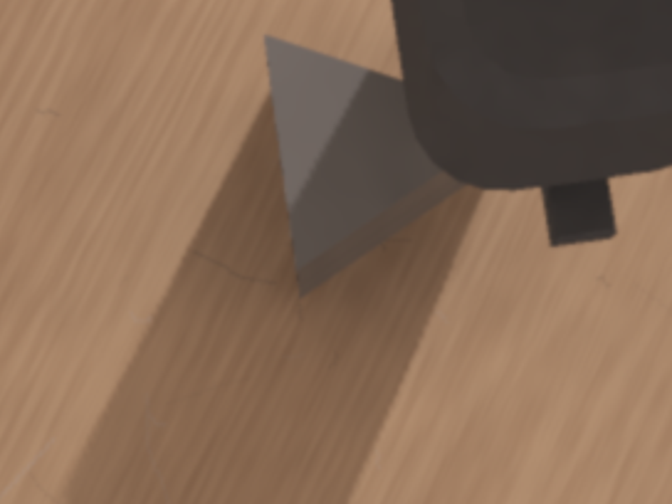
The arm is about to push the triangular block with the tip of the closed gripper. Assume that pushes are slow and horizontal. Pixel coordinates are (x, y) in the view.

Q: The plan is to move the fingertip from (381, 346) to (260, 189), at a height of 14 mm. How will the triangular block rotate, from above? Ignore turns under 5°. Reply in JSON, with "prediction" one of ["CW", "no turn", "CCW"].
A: {"prediction": "CW"}
